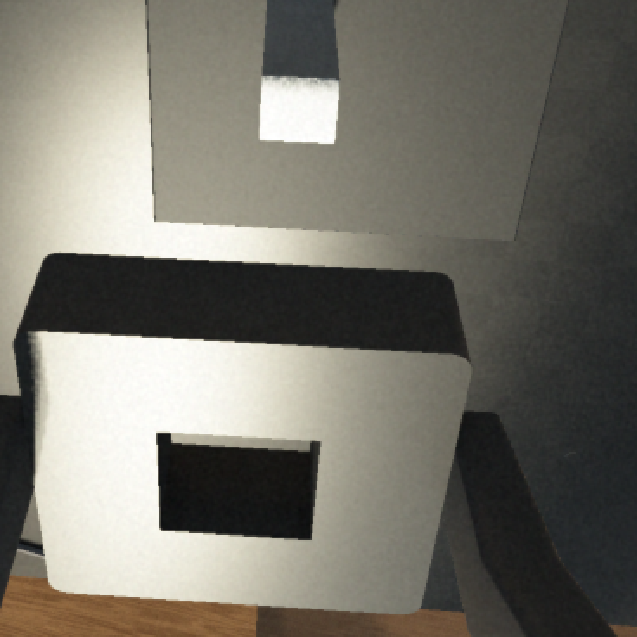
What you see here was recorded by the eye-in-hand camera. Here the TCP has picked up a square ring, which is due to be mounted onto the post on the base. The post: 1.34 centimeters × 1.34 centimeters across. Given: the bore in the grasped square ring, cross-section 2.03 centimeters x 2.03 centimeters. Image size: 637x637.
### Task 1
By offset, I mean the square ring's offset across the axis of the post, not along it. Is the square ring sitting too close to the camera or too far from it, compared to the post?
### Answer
Too far

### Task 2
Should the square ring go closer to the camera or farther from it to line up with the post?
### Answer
Closer

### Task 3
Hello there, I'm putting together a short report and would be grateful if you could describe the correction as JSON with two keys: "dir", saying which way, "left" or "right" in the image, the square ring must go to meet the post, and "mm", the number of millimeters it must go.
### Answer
{"dir": "right", "mm": 7}

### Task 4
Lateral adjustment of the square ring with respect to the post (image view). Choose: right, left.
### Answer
Right
